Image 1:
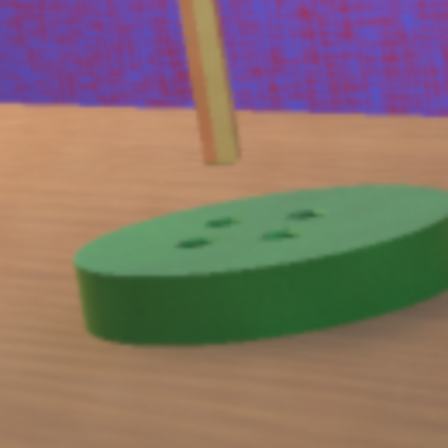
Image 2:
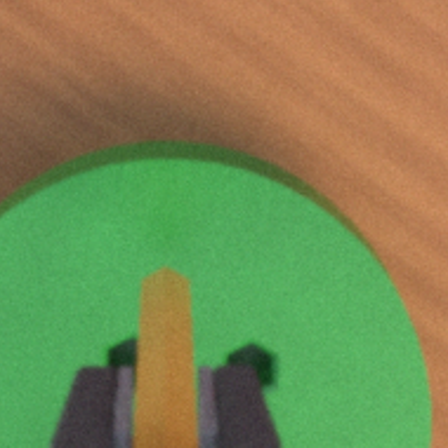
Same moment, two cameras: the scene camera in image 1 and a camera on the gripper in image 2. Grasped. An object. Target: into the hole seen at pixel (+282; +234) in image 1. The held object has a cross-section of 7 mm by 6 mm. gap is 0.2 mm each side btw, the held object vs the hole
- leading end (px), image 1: (223, 162)
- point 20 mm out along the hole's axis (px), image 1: (265, 126)
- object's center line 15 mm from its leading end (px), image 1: (210, 78)
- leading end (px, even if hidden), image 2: (165, 292)
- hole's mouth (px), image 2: (130, 365)
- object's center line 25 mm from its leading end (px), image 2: (165, 354)
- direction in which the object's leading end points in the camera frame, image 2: [-0.03, 0.01, 1.00]
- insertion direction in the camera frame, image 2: [-0.03, 0.01, 1.00]
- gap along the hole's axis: 16.6 mm
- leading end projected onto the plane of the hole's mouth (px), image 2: (165, 258)
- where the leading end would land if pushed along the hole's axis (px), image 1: (238, 254)
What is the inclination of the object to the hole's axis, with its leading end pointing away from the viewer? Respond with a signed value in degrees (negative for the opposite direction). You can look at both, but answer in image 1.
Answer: 0
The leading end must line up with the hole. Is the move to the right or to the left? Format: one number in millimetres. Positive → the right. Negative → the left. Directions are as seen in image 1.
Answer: +8.3
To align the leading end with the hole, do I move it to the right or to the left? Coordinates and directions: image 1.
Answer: right
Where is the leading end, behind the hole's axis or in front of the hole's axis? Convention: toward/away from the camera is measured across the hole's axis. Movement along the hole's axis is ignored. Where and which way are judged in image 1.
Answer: in front
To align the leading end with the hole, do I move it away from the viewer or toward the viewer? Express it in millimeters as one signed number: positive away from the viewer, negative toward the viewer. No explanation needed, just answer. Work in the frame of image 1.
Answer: +12.7
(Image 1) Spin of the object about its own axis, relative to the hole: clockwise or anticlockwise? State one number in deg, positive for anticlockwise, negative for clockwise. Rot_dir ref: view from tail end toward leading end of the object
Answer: +3
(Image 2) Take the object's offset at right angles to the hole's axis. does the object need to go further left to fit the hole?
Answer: yes
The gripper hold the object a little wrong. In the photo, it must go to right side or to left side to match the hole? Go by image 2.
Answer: Left side
